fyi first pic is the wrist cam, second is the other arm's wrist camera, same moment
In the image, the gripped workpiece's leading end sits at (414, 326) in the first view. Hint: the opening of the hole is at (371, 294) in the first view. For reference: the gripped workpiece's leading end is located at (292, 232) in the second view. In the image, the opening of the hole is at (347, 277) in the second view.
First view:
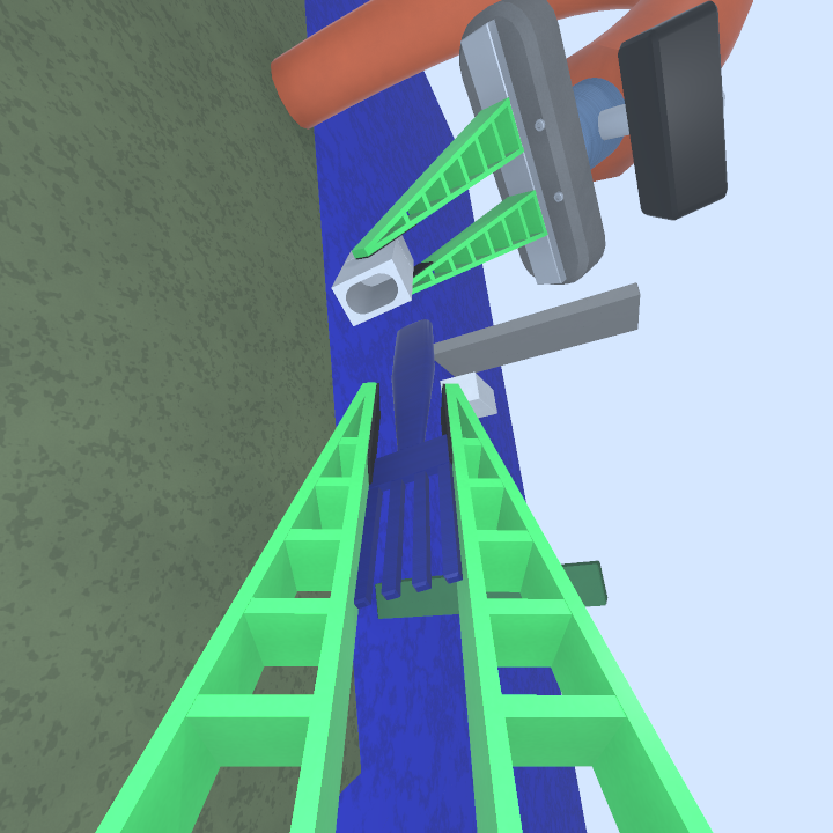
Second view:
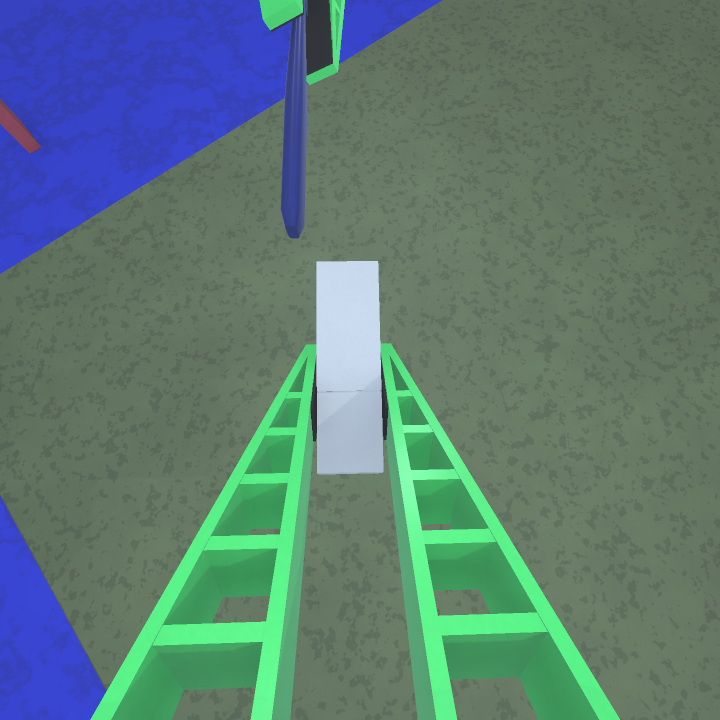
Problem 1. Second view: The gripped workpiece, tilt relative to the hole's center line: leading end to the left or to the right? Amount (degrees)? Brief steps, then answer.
Leading end at (292, 232)
50 mm back along its center line: (297, 74)
If it were straight, that would be at (293, 76)
The difference has a component of 4.4 px to the right
At about 3.36 px/mm, that's 4.4 / 3.36 = 1.3 mm
Its back end leans asin(1.3 / 50) = 1° that way, so its leading end points to the left
=> left, 1°
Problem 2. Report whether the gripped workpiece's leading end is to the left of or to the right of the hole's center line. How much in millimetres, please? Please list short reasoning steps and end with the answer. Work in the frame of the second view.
Leading end at (292, 232), hole at (347, 277)
Gap along the axis ≈ 9.5 mm
Pushed straight in, it lands at (292, 264)
Its miss has a component of 55.1 px to the left
Scale that way ≈ 3.39 px/mm
Offset = 55.1 / 3.39 = 16.3 mm
=> left, 16.3 mm
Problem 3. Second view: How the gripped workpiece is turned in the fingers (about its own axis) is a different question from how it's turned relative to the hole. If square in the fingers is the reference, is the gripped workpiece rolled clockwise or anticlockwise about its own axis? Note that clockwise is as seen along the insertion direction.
anticlockwise
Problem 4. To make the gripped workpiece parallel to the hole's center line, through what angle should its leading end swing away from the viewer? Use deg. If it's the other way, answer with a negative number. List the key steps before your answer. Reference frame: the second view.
Leading end at (292, 232)
50 mm back along its center line: (297, 74)
If it were straight, that would be at (293, 76)
The difference has a component of 2.4 px toward the viewer
At about 2.86 px/mm, that's 2.4 / 2.86 = 0.8 mm
Its back end leans asin(0.8 / 50) = 1° that way, so its leading end points away from the viewer
=> -1
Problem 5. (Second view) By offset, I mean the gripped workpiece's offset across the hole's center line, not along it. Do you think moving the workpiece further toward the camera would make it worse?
Yes
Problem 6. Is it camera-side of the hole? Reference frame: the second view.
Yes.
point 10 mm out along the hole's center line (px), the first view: (369, 303)
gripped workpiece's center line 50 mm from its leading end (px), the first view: (412, 390)
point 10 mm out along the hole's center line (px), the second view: (347, 246)
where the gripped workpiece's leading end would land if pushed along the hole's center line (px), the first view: (414, 317)
